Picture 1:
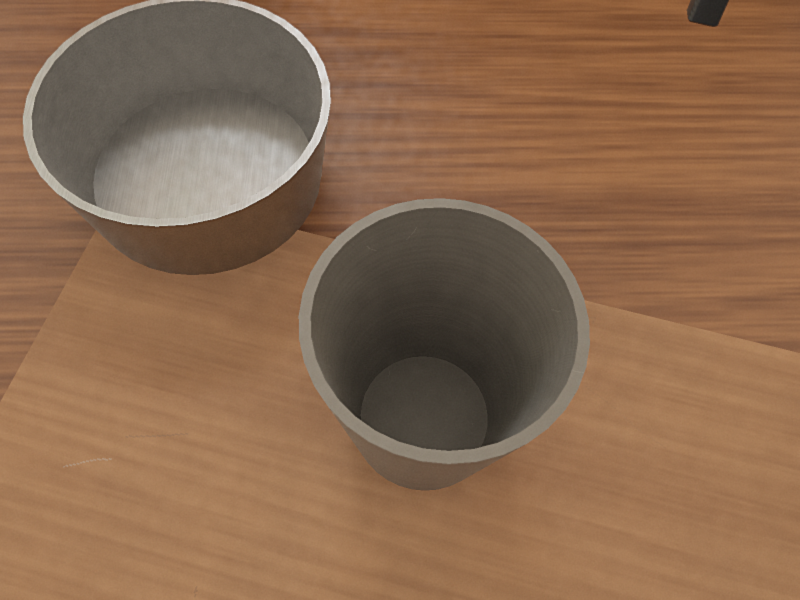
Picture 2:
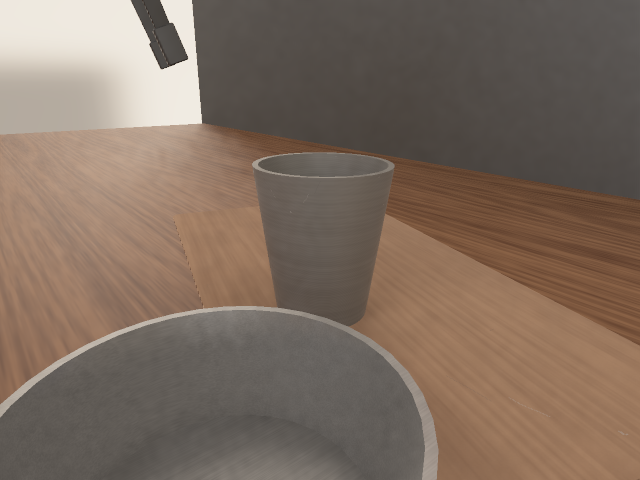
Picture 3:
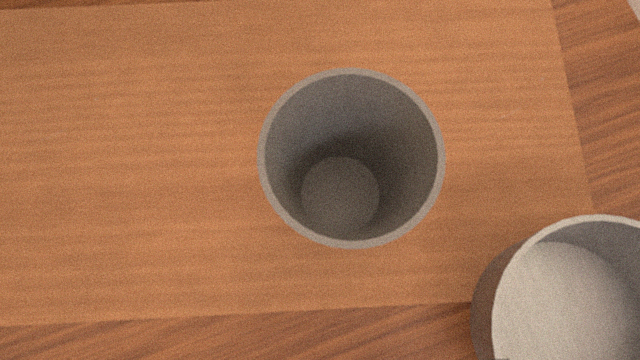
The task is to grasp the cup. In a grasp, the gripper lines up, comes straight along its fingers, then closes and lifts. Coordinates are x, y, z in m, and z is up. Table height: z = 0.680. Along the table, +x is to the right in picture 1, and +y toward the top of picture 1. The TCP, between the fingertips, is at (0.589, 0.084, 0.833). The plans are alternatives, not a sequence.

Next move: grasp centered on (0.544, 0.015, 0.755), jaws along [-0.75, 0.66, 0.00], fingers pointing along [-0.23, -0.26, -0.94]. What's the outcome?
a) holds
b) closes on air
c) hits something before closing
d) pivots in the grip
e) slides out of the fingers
a

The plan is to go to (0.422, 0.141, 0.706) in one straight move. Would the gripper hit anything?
Yes
